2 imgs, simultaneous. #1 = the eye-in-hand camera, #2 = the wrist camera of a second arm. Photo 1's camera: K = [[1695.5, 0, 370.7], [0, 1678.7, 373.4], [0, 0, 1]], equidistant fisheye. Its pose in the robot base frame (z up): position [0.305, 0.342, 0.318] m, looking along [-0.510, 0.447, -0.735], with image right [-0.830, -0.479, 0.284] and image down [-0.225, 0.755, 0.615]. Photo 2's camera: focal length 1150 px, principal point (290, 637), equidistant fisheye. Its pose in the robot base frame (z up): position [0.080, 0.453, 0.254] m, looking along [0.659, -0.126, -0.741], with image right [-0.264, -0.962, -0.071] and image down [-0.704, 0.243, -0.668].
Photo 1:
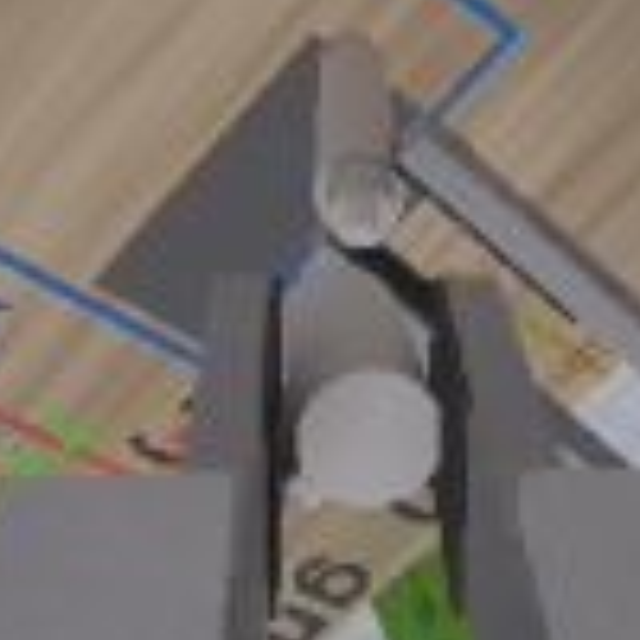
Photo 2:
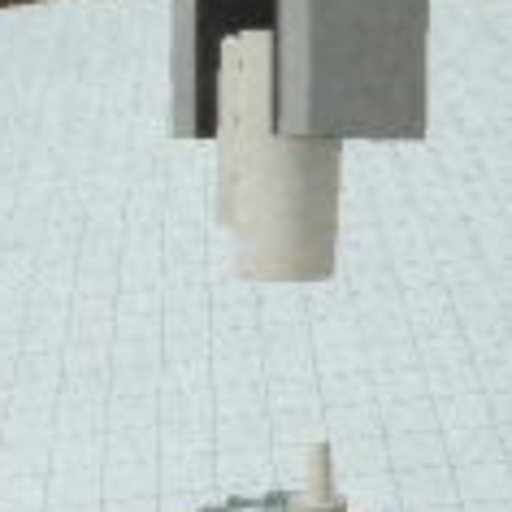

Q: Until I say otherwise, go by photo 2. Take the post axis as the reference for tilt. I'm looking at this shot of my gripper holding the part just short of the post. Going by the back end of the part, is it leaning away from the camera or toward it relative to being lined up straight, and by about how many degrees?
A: Toward the camera, 5°

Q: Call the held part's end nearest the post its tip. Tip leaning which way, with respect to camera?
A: Away from the camera.

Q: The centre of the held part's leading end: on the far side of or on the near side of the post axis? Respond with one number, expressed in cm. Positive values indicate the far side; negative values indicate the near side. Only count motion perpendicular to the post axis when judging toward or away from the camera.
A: -0.03
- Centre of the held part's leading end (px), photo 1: (337, 323)
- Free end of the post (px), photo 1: (362, 234)
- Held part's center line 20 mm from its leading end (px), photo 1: (356, 389)
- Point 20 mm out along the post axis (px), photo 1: (365, 280)
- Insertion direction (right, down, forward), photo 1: [-0.02, -0.34, 0.94]
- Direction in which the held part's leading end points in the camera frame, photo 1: [-0.11, -0.36, 0.93]
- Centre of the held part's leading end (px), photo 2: (283, 273)
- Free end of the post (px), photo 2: (319, 440)
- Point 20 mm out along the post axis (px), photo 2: (320, 298)
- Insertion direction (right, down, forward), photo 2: [0.00, 0.92, 0.39]
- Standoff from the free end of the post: 2.34 cm
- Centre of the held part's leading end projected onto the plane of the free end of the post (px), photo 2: (282, 440)
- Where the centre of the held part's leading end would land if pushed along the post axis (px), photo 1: (337, 265)
